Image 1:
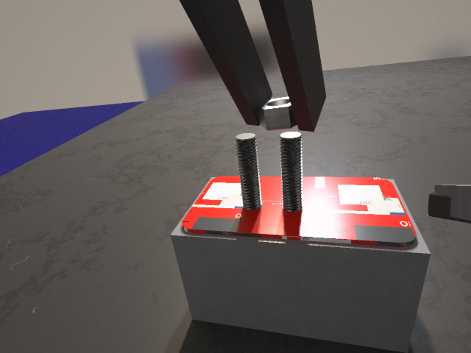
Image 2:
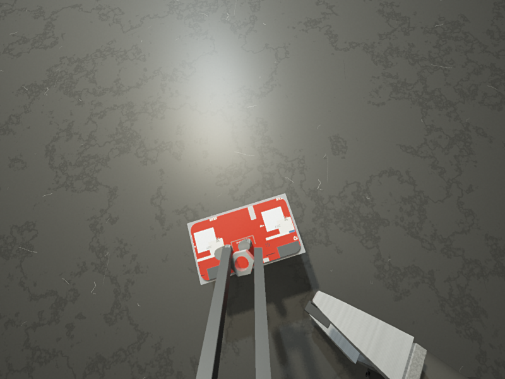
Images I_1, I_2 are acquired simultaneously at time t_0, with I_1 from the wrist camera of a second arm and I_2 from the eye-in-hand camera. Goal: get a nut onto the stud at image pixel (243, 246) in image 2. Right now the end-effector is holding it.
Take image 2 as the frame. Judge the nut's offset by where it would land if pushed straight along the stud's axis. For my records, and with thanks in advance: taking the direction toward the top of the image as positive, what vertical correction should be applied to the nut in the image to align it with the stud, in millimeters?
+10.2 mm
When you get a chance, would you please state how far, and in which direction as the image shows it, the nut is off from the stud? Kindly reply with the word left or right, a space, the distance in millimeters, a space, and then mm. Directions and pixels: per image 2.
right 0.7 mm
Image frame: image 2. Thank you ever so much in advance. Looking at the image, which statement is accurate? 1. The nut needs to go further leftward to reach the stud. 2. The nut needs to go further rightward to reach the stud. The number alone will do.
1
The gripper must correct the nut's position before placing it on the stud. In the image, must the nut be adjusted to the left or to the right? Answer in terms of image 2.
To the left
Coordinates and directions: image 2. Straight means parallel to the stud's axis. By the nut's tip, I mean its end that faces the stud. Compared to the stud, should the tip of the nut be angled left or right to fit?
Left.
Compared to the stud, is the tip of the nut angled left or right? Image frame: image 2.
Right.
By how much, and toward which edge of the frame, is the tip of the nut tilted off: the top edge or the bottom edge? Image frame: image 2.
3° toward the top edge
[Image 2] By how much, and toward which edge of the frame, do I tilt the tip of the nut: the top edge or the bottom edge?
3° toward the bottom edge
